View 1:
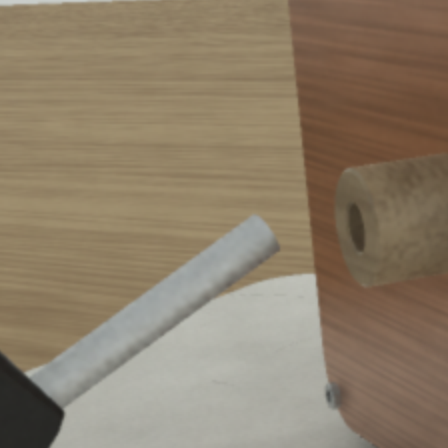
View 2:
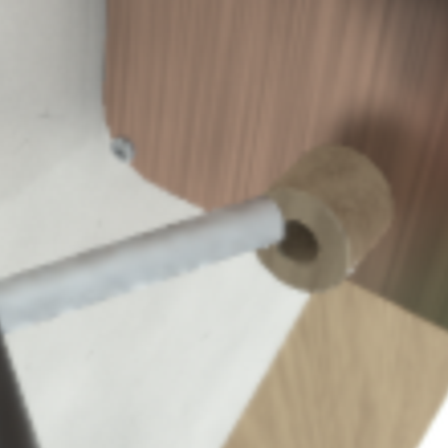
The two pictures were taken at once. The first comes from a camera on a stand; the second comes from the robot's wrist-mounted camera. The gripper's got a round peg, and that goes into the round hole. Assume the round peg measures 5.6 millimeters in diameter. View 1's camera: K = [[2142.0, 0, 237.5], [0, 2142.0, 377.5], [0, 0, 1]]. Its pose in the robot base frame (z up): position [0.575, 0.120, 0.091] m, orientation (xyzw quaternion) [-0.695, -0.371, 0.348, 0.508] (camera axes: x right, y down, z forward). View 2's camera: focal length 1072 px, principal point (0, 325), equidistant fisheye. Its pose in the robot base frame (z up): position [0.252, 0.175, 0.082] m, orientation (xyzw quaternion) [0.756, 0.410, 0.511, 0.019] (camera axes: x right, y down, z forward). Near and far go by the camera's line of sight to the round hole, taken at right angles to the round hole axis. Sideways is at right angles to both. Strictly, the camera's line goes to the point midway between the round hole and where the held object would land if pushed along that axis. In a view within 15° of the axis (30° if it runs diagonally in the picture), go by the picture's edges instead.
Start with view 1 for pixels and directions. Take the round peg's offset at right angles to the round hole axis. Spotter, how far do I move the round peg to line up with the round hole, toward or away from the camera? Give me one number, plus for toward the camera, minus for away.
+9 mm
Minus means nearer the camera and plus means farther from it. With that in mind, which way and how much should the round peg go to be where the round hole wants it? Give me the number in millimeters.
-9 mm
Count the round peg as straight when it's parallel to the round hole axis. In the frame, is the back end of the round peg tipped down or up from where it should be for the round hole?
down
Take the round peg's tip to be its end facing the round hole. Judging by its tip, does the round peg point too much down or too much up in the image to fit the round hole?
up
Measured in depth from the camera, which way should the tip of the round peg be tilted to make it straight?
Away from the camera
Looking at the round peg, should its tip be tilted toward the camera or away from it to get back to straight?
away
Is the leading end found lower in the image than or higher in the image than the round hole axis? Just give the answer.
Higher
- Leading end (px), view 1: (266, 232)
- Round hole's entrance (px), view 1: (355, 228)
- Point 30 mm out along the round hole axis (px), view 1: (120, 266)
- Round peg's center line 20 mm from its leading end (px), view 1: (139, 325)
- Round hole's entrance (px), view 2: (296, 243)
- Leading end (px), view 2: (269, 218)
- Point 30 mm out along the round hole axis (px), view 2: (159, 381)
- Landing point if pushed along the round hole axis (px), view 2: (305, 184)
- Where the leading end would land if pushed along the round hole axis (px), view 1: (331, 222)
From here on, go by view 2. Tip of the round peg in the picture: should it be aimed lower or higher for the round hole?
higher
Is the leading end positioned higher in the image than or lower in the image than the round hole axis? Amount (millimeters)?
4 mm higher
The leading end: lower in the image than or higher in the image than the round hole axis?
Higher
